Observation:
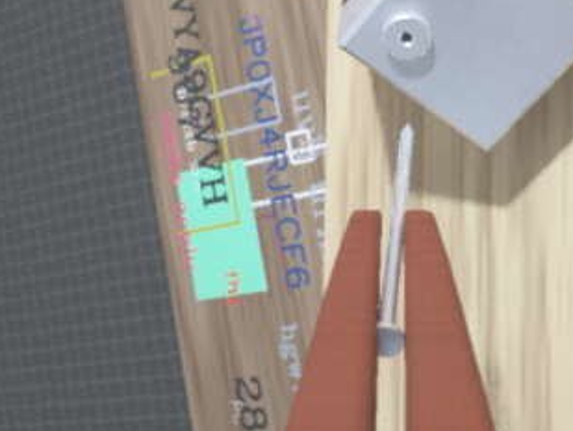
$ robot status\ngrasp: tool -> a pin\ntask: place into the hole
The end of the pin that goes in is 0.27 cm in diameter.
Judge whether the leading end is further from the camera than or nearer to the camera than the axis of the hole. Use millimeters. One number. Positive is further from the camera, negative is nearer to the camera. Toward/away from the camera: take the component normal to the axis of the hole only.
3
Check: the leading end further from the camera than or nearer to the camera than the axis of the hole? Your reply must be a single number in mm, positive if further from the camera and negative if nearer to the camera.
3
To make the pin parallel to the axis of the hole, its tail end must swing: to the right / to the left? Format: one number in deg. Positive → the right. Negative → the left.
4
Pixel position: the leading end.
[408, 124]
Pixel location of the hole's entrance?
[406, 38]
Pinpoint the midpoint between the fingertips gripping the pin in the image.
[392, 222]
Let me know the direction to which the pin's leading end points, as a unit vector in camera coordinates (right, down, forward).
[0.09, -0.38, 0.92]
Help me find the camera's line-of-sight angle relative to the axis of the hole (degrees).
24°
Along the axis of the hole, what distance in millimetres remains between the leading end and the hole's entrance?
41 mm
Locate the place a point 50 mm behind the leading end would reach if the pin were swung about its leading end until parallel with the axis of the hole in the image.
[410, 273]
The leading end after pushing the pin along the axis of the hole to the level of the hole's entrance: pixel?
[407, 48]
